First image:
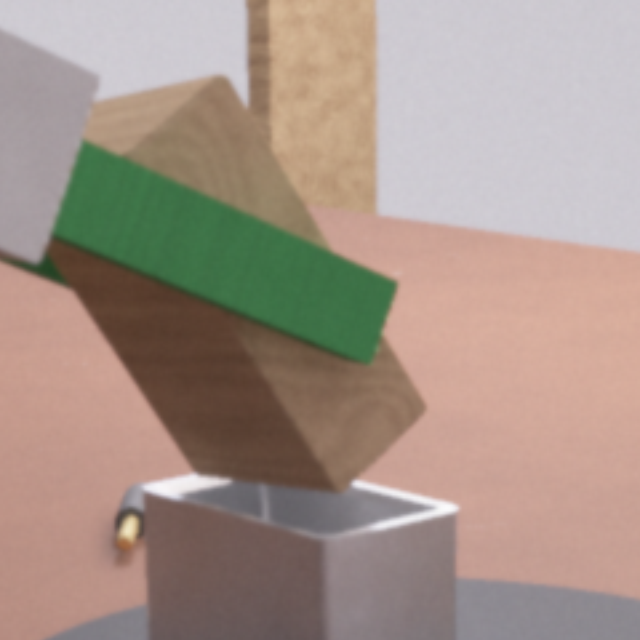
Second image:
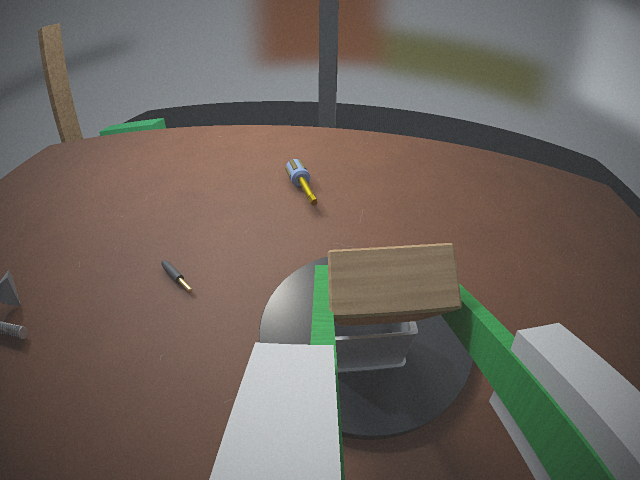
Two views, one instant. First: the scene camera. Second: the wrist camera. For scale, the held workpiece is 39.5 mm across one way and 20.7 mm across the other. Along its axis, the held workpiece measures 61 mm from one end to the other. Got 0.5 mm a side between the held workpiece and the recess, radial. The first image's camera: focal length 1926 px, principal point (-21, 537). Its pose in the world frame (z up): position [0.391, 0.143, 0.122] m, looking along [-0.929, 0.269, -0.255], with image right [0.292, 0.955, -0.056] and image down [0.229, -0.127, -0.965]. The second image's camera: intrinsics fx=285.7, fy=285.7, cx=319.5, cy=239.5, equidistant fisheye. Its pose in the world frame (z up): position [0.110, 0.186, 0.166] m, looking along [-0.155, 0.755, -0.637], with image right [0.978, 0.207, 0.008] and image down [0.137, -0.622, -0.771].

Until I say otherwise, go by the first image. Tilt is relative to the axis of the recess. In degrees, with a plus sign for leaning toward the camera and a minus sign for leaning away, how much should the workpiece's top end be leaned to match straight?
-15°
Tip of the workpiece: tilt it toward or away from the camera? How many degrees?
Toward, 15°
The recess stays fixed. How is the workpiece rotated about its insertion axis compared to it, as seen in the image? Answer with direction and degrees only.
clockwise 3 degrees
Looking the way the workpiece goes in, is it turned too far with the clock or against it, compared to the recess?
With it
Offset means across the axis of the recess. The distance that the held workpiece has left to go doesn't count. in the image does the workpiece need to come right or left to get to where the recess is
left
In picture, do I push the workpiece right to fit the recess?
No
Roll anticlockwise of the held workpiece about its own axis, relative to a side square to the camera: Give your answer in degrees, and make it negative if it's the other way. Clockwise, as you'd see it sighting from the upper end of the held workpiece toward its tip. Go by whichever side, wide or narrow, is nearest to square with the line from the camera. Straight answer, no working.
28
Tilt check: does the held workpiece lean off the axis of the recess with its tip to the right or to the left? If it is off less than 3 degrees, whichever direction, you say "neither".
right
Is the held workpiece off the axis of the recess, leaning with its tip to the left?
no
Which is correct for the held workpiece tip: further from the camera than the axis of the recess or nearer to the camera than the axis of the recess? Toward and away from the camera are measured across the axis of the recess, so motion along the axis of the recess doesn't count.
nearer
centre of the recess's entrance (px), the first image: (293, 497)
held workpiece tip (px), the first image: (309, 447)
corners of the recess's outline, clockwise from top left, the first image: (163, 487), (265, 466), (434, 507), (326, 533)
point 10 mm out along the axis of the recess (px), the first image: (292, 435)
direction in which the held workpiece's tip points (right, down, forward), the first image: [0.55, 0.76, 0.35]
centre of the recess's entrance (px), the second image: (370, 315)
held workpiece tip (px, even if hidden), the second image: (378, 303)
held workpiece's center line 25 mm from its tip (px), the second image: (383, 296)
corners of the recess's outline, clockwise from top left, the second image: (329, 300), (402, 296), (412, 329), (332, 334)
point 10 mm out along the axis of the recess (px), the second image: (372, 303)
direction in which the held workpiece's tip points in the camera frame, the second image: [0.11, 0.33, 0.94]
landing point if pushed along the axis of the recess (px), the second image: (375, 313)
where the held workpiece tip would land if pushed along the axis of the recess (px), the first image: (309, 499)
